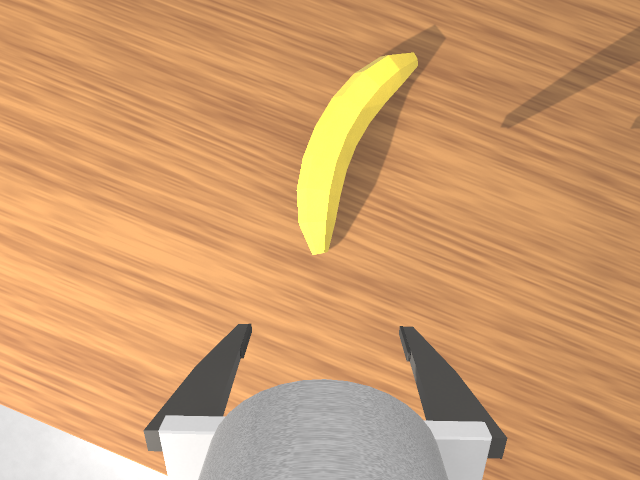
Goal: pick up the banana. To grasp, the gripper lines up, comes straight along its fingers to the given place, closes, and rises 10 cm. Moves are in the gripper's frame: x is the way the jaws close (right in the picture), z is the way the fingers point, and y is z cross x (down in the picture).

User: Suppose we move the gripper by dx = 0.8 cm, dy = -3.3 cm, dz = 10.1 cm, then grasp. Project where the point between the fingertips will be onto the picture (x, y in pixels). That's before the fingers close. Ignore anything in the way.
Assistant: [339, 192]

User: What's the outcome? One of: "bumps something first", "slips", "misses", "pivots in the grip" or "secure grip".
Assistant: secure grip
